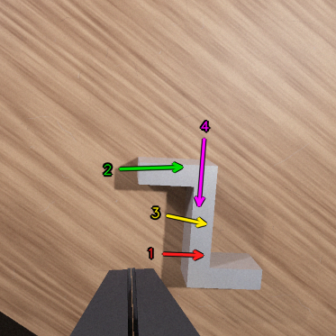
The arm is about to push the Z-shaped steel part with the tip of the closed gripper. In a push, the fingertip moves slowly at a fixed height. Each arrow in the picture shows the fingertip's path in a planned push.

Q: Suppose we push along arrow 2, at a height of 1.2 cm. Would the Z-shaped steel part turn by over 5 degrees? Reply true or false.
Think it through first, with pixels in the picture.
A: The push goes from (120, 169) to (181, 167).
In the picture, it goes mostly right.
The center of mass is at (197, 221).
The push's line passes above the center of mass.
Pushing right, above the center of mass, turns it clockwise.
Answer: true
